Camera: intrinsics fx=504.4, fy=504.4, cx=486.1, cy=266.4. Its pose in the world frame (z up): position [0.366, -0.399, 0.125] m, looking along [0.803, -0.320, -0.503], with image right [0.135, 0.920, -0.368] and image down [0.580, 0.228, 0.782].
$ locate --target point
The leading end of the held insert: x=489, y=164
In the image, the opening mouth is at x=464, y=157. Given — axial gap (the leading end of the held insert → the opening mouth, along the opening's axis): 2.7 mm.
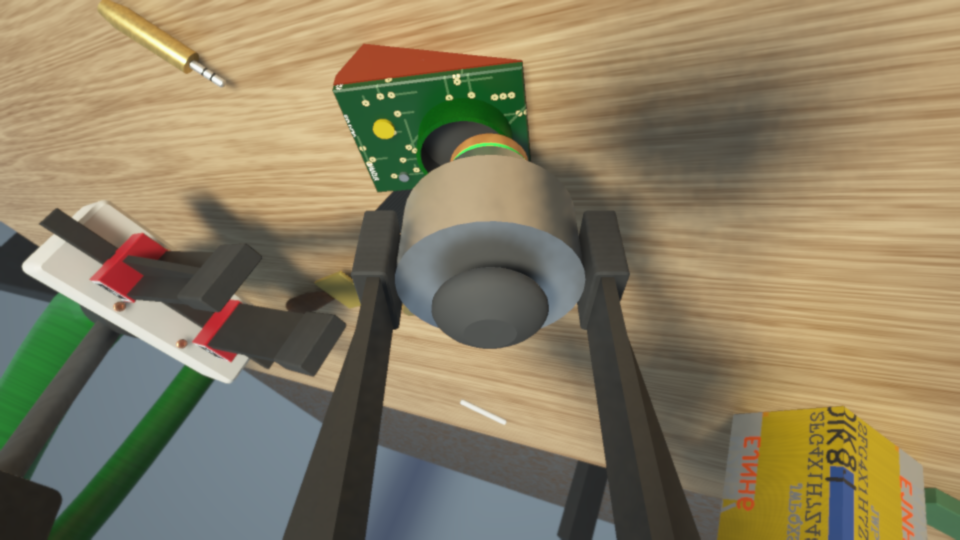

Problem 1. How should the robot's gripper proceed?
Swing the held insert's back end 4 deg to the far side, pivoting on its tip. Move the held insert 7.7 mm left. Then guide it straight in.
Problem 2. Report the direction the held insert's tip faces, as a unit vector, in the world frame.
[0.06, -0.38, -0.92]
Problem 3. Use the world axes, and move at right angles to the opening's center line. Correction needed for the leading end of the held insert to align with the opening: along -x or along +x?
-x
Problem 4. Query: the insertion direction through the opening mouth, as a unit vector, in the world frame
[0.00, -0.38, -0.93]
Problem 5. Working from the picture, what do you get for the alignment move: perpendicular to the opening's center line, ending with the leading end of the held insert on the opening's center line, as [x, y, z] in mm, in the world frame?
[-1.7, -7.0, 2.9]
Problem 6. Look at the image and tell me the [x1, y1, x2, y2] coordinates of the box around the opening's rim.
[420, 121, 509, 188]
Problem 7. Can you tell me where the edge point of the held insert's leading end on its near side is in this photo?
x=490, y=133
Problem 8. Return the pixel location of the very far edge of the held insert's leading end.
x=488, y=192
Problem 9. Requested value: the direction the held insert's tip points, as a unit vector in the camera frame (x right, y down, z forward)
[0.00, -0.77, 0.64]
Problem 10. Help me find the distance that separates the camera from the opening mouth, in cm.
16.5 cm
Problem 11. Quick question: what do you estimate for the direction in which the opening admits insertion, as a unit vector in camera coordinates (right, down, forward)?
[-0.01, -0.81, 0.59]
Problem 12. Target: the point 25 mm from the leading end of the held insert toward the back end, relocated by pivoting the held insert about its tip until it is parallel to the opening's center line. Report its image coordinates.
x=490, y=224
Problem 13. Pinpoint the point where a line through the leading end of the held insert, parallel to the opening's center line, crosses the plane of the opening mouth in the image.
x=489, y=158
